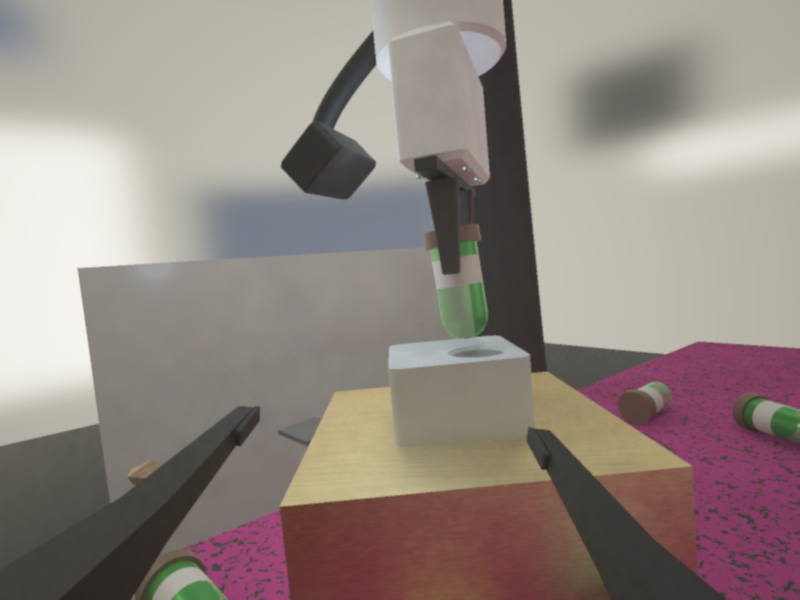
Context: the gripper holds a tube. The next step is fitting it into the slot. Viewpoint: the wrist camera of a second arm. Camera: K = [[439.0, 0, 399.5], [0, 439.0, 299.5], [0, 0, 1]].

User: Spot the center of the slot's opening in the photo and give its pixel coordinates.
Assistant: (477, 351)
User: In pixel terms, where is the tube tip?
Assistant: (468, 337)
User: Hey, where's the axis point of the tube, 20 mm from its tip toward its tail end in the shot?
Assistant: (462, 304)
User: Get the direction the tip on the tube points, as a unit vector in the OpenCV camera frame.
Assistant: [0.17, 0.99, 0.04]
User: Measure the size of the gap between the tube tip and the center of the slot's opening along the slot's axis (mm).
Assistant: 4.6
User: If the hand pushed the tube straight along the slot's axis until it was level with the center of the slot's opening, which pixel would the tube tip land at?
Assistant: (468, 345)
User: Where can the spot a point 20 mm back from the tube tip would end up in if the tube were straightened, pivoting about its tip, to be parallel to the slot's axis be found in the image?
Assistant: (465, 303)
